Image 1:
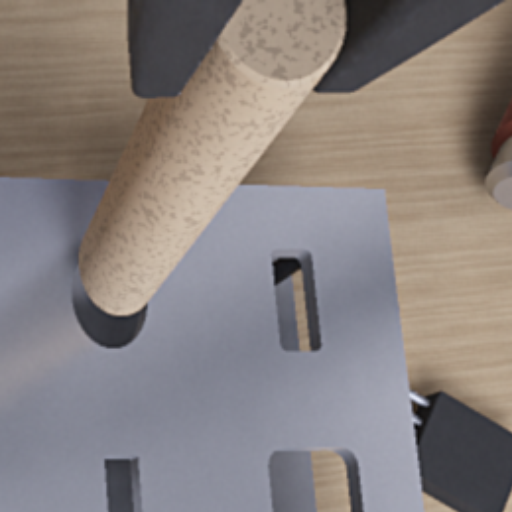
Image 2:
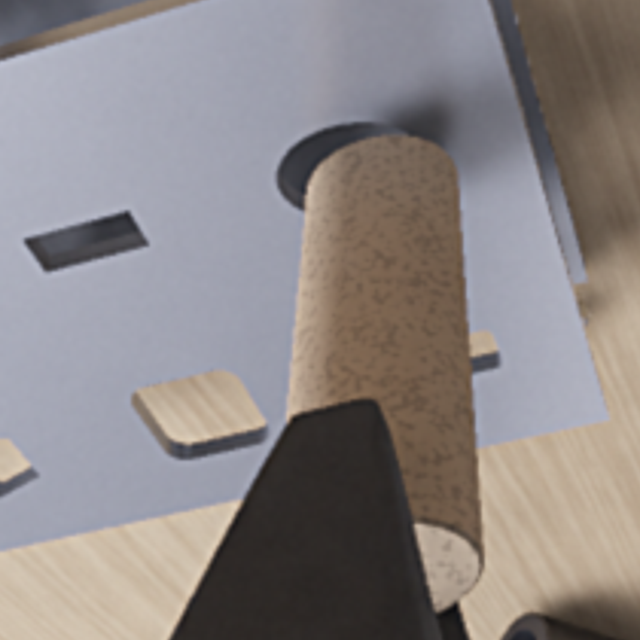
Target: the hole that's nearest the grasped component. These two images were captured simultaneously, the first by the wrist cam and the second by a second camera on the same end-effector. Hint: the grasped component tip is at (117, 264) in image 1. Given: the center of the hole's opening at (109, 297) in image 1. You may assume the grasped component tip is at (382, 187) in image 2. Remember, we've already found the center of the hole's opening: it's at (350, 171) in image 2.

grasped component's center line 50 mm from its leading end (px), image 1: (220, 95)
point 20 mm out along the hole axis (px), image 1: (155, 254)
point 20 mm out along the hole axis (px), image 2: (348, 277)
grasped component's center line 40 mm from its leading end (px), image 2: (380, 389)
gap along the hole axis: 4.8 mm
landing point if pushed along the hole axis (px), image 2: (382, 163)
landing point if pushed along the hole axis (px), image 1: (108, 275)
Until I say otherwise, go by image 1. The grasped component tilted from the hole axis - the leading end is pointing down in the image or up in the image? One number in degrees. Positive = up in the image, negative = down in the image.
-1
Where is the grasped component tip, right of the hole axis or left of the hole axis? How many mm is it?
left, 0.1 mm
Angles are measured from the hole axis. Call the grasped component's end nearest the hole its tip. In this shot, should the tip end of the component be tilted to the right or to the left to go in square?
It should be tilted to the left.
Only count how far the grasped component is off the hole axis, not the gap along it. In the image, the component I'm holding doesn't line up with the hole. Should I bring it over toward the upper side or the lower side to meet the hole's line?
lower
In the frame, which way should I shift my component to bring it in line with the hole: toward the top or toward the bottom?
bottom
